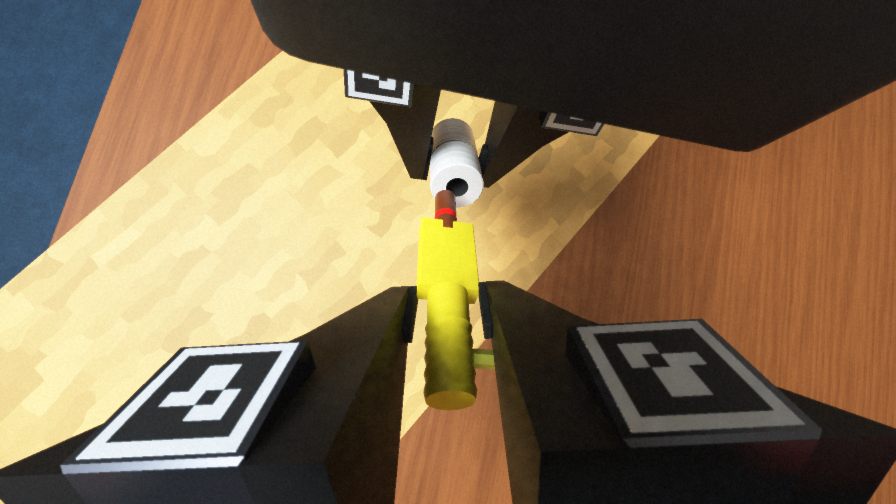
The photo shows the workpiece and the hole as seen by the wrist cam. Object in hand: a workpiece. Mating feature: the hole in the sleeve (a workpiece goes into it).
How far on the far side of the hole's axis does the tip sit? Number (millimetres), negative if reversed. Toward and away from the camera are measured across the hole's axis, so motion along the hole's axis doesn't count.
-0.5

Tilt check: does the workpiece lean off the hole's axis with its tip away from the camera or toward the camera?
Toward

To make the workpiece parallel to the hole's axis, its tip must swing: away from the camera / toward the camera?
Away

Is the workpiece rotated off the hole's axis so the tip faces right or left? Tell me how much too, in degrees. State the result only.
Right, 1.4°

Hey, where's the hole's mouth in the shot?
[457, 187]

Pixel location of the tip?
[445, 197]

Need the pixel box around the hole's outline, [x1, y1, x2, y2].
[445, 177, 468, 196]

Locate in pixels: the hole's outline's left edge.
[445, 188]

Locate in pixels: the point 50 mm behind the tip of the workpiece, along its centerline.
[448, 334]

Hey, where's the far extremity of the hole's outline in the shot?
[457, 196]

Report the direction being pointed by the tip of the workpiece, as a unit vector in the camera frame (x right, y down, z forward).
[-0.03, -0.71, 0.70]

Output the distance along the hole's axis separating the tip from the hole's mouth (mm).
5.8 mm

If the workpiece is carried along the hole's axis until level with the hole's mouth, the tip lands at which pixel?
[444, 187]
